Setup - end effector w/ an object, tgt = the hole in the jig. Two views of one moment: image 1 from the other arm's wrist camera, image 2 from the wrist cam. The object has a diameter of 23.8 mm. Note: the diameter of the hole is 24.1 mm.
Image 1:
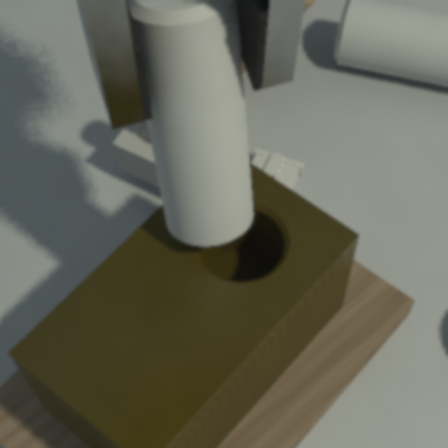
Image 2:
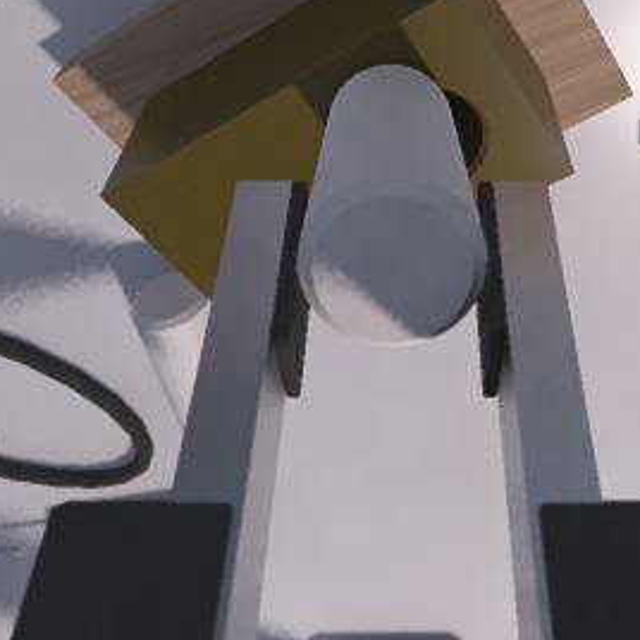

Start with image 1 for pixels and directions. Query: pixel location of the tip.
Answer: (210, 222)
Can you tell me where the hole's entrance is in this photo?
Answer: (241, 241)
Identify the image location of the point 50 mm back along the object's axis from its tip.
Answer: (186, 42)
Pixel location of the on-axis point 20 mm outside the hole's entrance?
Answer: (240, 195)
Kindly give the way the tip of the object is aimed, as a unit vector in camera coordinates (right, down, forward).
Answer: [0.09, 0.60, 0.80]
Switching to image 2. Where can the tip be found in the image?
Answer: (390, 121)
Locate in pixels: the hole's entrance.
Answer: (424, 141)
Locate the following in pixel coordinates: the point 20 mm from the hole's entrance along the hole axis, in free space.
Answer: (427, 203)
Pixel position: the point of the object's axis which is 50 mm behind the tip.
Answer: (392, 231)
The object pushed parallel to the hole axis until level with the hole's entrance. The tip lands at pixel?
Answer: (390, 114)
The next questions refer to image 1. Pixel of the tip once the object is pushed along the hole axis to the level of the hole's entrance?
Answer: (211, 228)
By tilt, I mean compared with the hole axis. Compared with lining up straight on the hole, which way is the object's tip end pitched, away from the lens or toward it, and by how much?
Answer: Toward the lens, 15°
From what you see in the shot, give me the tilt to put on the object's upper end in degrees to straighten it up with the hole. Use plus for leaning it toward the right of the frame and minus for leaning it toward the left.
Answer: 3°
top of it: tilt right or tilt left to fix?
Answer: right
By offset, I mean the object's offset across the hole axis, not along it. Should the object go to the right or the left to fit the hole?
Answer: It should go to the right.
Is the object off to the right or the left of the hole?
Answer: It's off to the left.
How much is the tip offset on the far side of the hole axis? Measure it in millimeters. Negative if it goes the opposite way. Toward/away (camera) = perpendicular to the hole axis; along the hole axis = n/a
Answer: +5
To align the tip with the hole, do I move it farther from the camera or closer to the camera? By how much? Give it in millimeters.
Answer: Closer, 5 mm
